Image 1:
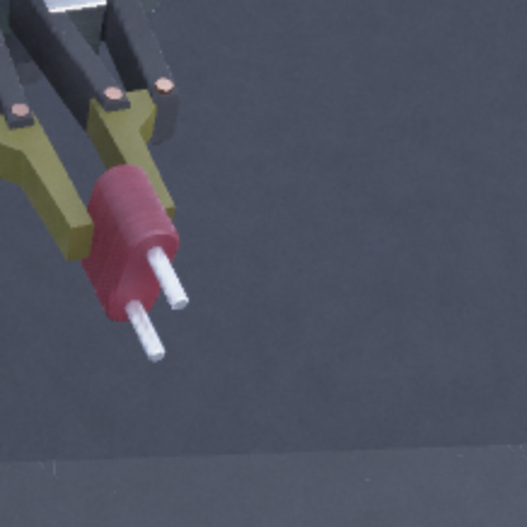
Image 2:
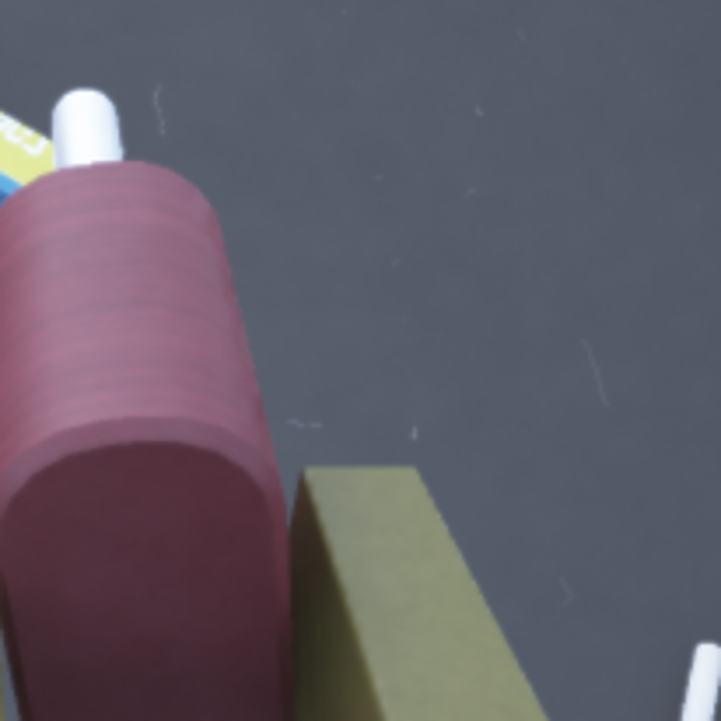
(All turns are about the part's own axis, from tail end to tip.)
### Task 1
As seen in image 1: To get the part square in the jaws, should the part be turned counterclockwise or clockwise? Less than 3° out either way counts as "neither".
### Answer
Counterclockwise
